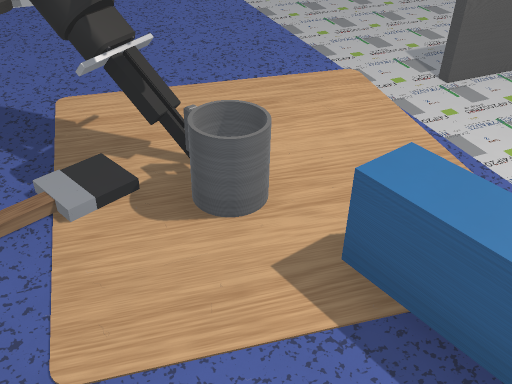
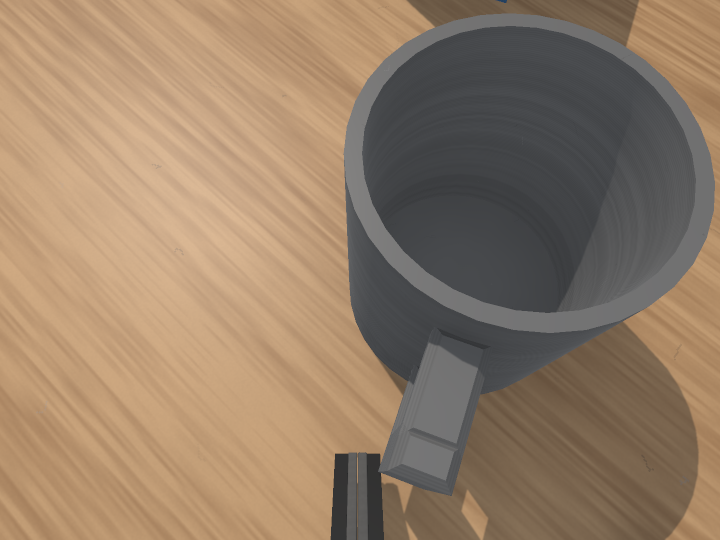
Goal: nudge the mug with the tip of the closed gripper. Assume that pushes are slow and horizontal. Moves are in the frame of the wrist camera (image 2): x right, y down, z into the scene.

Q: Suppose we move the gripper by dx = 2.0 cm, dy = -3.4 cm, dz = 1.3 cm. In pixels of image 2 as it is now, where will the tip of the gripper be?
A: (423, 344)

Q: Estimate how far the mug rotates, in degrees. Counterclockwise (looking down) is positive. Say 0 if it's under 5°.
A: 0

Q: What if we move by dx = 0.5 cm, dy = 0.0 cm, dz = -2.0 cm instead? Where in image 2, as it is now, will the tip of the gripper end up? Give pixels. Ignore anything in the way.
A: (377, 505)

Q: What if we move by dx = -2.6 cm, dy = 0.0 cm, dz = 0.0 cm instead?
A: (264, 473)

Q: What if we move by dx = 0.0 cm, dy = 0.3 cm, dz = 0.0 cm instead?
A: (357, 486)
